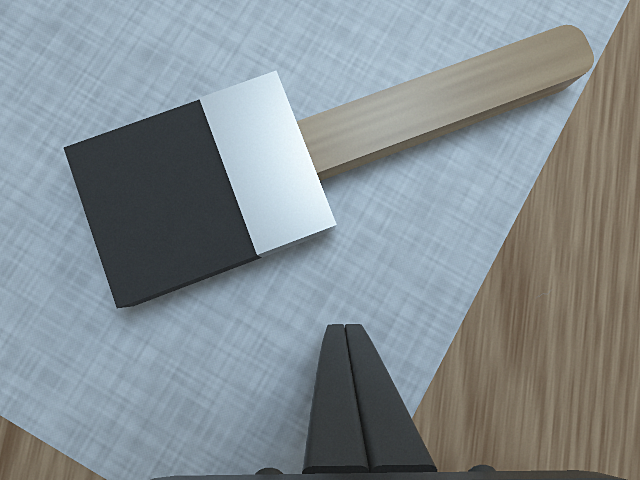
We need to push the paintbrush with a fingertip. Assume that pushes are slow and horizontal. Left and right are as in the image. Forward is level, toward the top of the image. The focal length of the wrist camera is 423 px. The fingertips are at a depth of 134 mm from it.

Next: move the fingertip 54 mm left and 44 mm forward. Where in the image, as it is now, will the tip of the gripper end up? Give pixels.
(178, 192)

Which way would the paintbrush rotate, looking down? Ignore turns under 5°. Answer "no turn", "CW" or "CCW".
CW
